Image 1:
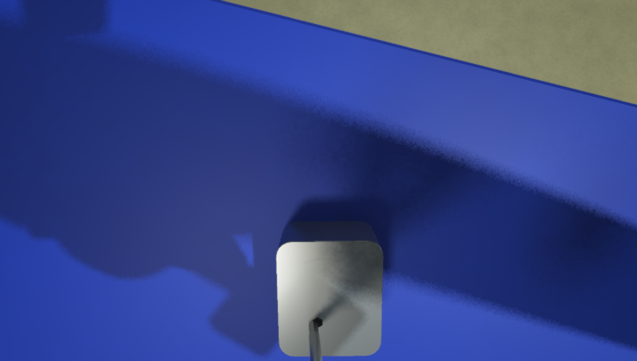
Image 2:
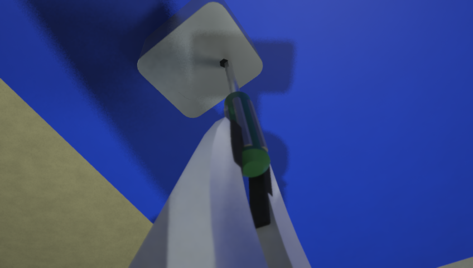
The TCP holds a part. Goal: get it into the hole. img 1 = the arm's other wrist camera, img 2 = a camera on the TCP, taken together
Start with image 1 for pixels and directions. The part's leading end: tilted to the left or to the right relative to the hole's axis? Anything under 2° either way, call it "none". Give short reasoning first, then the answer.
Leading end at [313, 325]
20 mm back along its center line: [315, 348]
If it were straight, that would be at [312, 348]
The difference has a component of 2.4 px to the right
At about 2.07 px/mm, that's 2.4 / 2.07 = 1.2 mm
Its tail end leans asin(1.2 / 20) = 3° that way, so its leading end points to the left
Final answer: Left
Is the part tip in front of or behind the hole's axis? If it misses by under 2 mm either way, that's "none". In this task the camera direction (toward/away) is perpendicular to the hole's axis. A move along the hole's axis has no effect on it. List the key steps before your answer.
Image 1: leading end at [313, 325], hole at [317, 322]
Image 2: leading end at [228, 64], hole at [224, 63]
Let g be the gap along the axis, d the offset away from image 1's camera, and s the offset to the right in image 1
s ≈ -2.3 mm
In image 1 it looks 1.3 mm out along the axis: 0.51 g + 0.86 d + 0.01 s = 1.3
In image 2 it looks 1.6 mm out along the axis: 0.41 g - 0.35 d - 0.84 s = 1.6
Solving: g = 0.3 mm, d = 1.3 mm
Final answer: none
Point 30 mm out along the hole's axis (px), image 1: [317, 358]
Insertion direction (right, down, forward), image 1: [0.00, -0.18, 0.98]
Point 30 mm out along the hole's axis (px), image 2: [229, 85]
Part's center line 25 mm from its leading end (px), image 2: [232, 81]
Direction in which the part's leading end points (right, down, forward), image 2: [-0.11, -0.56, 0.82]
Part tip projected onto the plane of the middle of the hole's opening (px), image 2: [228, 64]
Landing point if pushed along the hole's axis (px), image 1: [313, 325]
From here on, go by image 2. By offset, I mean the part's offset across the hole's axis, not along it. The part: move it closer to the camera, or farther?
Closer
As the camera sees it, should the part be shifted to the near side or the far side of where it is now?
the near side
